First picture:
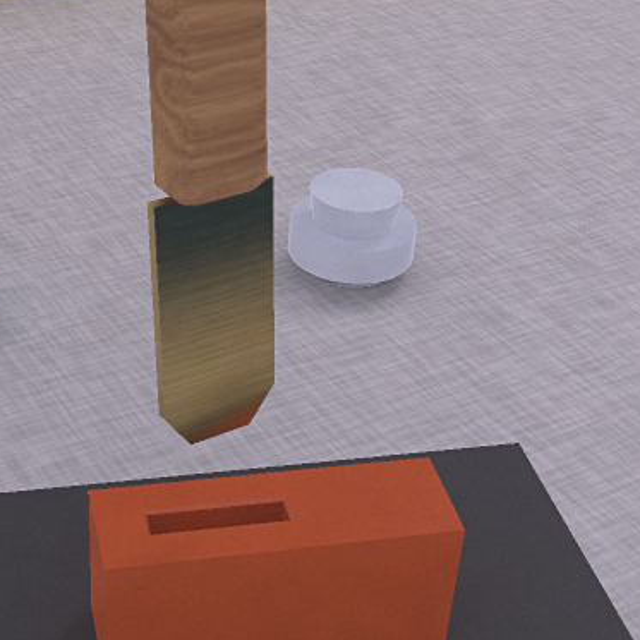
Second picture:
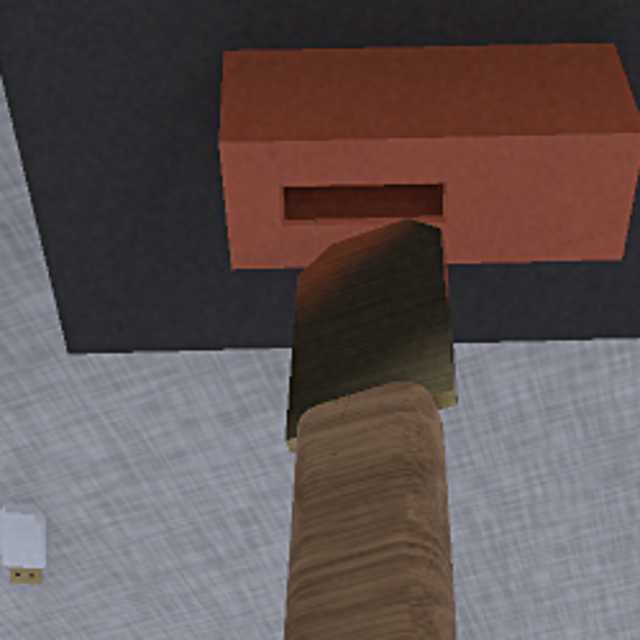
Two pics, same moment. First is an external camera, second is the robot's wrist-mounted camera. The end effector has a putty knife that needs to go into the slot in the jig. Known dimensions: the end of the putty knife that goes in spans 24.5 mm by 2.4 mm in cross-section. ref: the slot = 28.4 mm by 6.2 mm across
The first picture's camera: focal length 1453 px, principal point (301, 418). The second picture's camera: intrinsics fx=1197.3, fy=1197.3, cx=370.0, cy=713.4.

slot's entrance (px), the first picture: (218, 515)
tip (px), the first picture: (218, 433)
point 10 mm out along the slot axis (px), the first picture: (220, 476)
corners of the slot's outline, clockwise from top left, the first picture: (145, 512), (283, 498), (290, 518), (150, 532)
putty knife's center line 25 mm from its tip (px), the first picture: (215, 322)
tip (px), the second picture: (370, 234)
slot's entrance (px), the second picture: (363, 204)
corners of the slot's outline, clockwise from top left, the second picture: (282, 189), (444, 185), (442, 218), (284, 222)
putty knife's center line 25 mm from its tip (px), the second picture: (370, 316)
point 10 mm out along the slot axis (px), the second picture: (366, 236)
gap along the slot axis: 17.1 mm
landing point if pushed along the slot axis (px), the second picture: (365, 179)
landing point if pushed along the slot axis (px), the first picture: (215, 500)
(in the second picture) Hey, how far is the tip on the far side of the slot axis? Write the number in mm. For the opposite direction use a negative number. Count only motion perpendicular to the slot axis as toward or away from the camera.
-4.6
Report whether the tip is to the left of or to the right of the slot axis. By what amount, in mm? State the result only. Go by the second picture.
0.7 mm right
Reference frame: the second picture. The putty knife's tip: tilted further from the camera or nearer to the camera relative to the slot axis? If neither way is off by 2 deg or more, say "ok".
further
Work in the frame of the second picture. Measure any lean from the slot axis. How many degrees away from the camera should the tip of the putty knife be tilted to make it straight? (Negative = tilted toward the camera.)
-4°
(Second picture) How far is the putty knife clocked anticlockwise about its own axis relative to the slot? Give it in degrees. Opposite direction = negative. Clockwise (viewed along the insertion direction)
+20
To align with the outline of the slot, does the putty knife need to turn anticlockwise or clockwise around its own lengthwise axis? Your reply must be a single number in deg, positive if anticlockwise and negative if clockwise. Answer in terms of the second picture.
-20
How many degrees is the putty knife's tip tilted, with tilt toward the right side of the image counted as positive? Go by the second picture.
2°
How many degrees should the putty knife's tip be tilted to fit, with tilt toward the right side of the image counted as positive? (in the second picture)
-2°
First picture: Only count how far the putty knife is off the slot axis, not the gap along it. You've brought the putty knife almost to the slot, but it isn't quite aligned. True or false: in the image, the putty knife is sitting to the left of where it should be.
True
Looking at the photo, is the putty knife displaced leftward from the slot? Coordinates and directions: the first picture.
Yes
